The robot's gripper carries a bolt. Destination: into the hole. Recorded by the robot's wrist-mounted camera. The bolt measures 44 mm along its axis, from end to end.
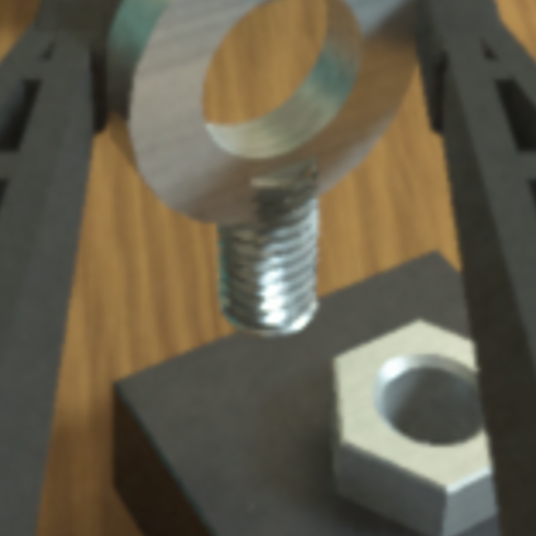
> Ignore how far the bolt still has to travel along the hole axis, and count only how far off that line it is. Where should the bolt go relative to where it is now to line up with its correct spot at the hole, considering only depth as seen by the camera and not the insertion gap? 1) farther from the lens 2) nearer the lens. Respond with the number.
2

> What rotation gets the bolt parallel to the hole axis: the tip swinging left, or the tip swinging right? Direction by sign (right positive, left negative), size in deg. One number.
-3

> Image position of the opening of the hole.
(432, 398)

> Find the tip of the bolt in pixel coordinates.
(267, 304)

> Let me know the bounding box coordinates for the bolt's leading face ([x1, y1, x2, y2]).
[219, 272, 315, 338]

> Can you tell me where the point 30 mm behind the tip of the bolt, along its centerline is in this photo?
(267, 45)

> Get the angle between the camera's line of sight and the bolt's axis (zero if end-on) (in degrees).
49°

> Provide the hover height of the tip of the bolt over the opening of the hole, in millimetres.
7 mm

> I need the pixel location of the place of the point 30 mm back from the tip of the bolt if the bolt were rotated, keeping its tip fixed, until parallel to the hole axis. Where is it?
(281, 51)

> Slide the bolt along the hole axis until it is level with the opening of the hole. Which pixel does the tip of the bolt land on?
(264, 360)
